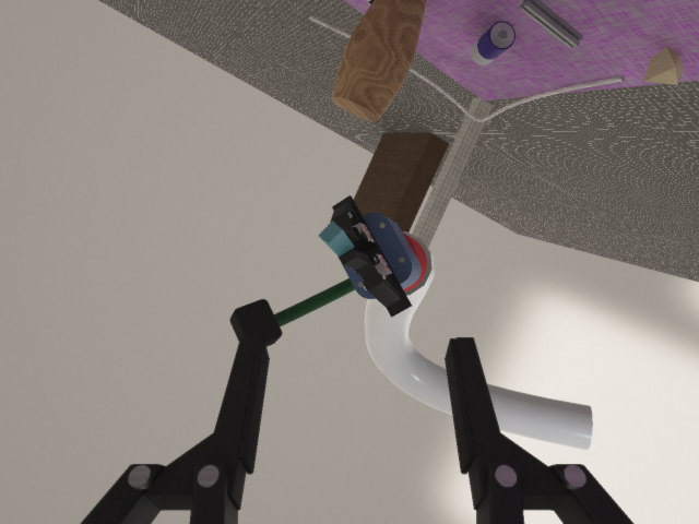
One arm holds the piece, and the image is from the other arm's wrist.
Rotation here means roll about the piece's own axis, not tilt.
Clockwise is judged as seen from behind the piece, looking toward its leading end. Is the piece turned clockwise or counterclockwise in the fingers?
clockwise
